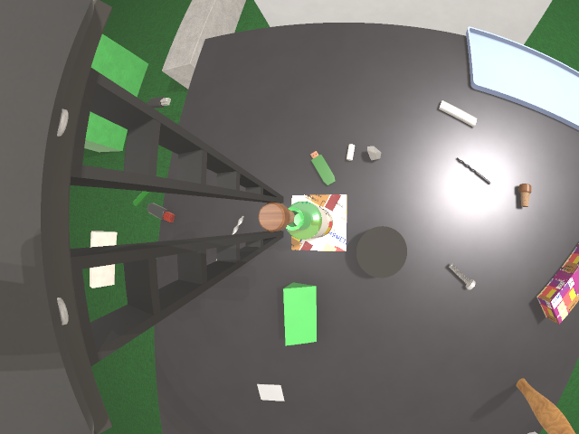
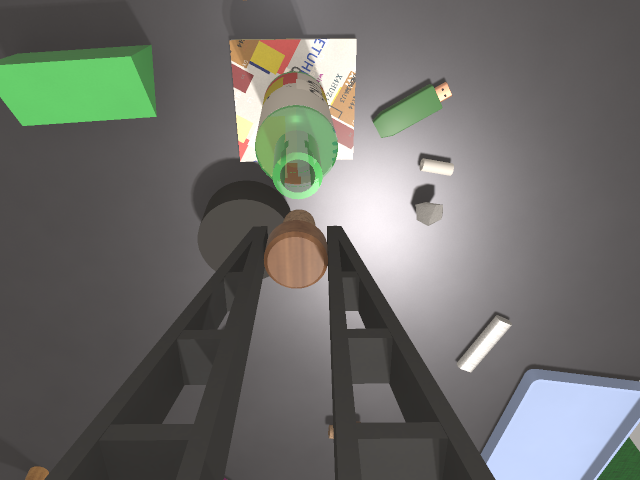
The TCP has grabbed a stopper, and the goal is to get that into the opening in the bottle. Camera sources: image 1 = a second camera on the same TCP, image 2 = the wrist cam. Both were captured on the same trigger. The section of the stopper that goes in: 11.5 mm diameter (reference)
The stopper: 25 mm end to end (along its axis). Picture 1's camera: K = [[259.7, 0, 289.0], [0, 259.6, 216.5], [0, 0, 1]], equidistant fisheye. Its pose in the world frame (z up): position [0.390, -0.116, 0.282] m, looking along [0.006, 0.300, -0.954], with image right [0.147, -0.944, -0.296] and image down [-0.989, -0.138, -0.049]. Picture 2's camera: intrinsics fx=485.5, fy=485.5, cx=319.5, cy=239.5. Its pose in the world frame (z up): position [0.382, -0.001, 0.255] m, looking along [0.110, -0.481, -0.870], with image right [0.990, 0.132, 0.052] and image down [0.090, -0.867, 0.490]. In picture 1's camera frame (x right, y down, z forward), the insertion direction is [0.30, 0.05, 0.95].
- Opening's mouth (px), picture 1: (292, 218)
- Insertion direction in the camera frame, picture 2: [-0.05, -0.49, 0.87]
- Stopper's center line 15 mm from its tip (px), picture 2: (297, 246)
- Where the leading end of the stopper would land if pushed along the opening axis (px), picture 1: (298, 218)
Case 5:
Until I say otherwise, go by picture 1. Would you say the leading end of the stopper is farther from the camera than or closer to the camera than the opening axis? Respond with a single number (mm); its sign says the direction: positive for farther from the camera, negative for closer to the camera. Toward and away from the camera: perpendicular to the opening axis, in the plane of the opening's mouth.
-4.5
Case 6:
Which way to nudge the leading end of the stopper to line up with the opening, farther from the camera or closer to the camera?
Farther
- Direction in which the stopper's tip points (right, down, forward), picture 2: [0.00, -0.42, 0.91]
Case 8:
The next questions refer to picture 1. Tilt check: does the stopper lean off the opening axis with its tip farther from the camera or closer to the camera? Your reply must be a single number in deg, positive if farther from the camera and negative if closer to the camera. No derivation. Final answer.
-4
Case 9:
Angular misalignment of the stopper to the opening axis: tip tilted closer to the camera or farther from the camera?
Closer
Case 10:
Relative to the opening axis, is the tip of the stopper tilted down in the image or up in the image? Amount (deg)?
3° up
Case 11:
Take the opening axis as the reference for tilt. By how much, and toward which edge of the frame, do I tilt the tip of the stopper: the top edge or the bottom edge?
3° toward the bottom edge
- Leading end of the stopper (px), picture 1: (287, 217)
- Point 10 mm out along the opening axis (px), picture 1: (288, 218)
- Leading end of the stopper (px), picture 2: (299, 223)
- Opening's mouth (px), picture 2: (297, 176)
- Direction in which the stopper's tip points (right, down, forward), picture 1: [0.37, 0.00, 0.93]
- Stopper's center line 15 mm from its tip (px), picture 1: (277, 217)
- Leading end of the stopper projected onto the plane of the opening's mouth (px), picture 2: (298, 188)
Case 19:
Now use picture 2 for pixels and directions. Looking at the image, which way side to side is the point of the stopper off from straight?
Right
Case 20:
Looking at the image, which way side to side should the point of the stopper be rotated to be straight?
Left
